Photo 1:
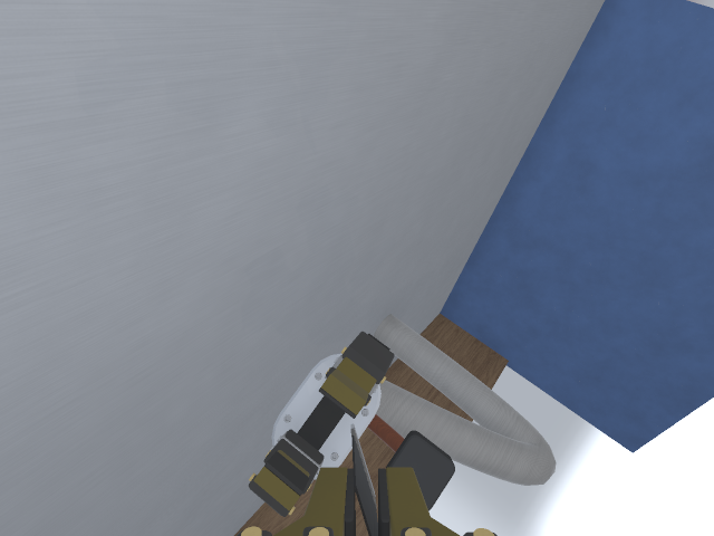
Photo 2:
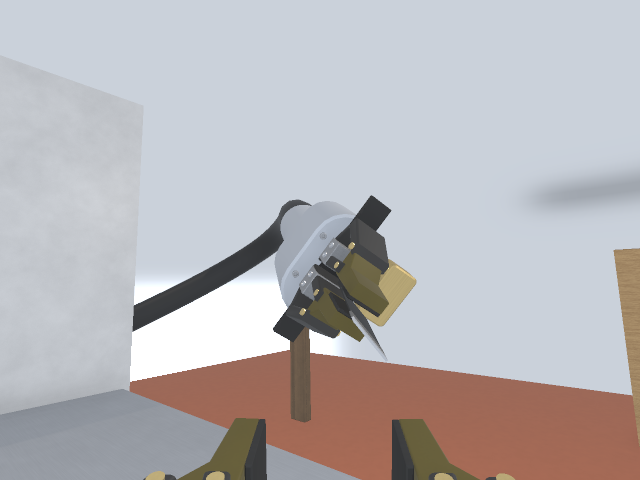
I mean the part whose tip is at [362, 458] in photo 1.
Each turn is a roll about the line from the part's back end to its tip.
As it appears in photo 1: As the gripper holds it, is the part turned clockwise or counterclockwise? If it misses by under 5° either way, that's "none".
Counterclockwise

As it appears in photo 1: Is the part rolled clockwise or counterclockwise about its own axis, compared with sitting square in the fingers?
Counterclockwise

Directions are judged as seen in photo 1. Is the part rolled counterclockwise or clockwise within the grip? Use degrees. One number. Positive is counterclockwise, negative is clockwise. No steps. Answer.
17
